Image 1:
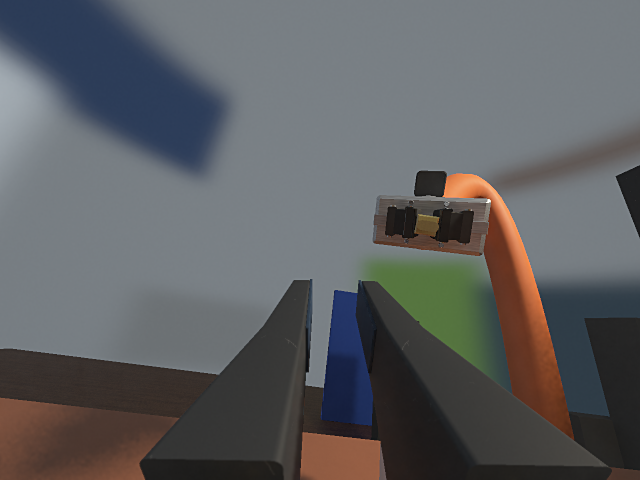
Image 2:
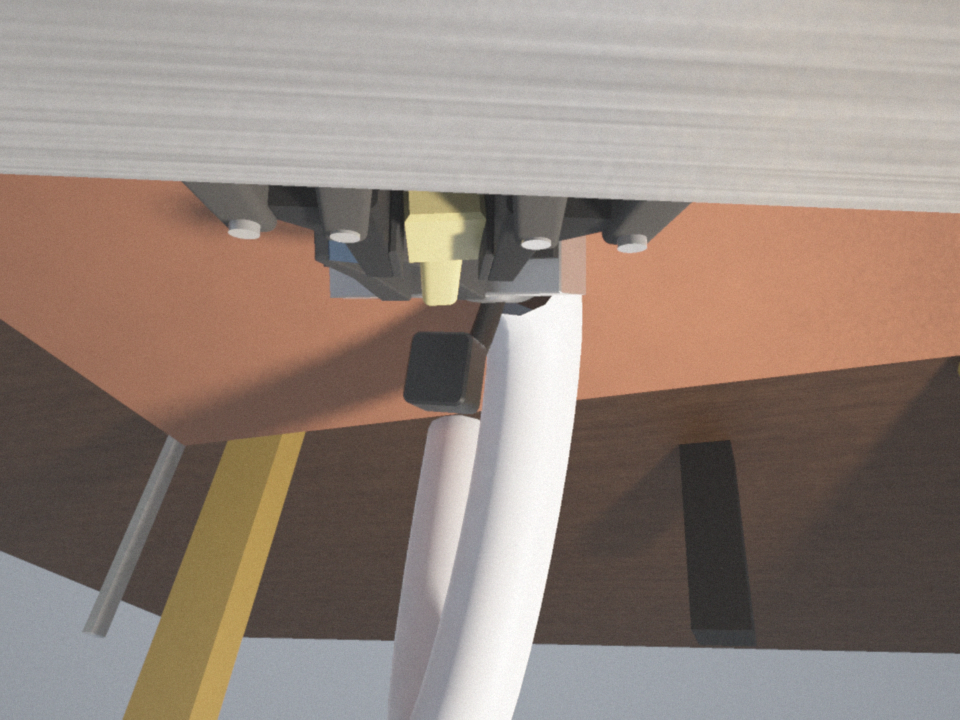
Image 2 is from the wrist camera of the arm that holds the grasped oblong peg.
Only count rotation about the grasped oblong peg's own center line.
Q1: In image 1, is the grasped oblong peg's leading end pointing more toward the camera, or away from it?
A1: toward
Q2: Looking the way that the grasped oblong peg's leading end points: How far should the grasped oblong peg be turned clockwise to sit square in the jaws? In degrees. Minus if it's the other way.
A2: +5
